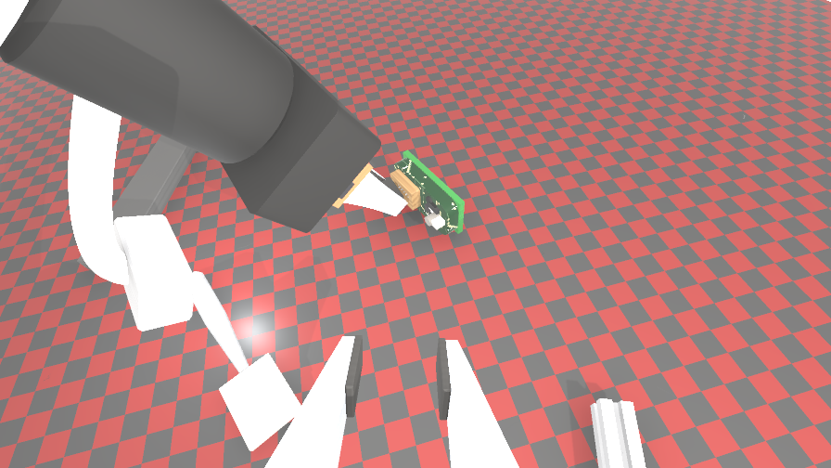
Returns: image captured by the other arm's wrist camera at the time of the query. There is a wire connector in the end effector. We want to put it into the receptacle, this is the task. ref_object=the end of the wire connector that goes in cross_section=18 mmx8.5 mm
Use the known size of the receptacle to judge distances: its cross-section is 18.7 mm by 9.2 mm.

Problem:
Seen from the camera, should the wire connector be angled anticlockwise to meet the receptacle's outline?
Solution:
Yes
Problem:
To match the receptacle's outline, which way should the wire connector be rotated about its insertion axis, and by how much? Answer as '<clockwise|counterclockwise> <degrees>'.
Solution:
counterclockwise 26.2
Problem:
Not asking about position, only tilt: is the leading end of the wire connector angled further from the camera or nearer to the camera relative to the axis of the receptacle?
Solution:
further
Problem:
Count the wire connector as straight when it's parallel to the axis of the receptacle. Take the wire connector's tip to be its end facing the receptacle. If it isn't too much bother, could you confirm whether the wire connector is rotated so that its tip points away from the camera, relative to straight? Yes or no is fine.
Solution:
Yes
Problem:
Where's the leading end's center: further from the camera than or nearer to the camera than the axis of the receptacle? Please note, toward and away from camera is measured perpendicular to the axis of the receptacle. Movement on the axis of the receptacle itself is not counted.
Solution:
further
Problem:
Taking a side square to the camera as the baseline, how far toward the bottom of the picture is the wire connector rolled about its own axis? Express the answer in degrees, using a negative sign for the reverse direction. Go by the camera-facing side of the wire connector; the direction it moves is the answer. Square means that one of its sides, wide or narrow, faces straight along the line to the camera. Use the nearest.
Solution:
-14.4
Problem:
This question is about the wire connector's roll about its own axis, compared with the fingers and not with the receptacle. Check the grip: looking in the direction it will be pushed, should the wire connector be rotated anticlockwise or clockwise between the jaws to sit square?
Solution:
It should be rotated anticlockwise between the jaws.
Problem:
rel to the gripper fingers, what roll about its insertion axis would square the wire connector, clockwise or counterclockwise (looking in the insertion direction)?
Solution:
counterclockwise
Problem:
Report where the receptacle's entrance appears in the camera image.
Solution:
[401, 191]
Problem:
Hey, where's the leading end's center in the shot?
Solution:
[396, 189]
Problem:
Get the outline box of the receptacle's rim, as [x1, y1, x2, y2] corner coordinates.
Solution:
[393, 179, 409, 203]
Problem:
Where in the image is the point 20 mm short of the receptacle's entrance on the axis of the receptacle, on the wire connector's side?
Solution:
[377, 204]
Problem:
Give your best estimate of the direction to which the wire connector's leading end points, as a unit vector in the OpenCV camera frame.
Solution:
[0.79, -0.49, 0.37]
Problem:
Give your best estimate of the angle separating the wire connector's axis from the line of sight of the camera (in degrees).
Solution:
67.2°
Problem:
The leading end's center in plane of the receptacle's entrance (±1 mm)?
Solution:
yes
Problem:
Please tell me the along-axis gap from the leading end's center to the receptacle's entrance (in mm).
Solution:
1 mm
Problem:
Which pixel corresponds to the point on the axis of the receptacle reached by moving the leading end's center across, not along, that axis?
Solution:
[400, 192]
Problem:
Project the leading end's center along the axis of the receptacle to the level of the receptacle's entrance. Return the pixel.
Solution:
[396, 188]
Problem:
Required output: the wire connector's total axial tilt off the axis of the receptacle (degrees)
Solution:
3.7°
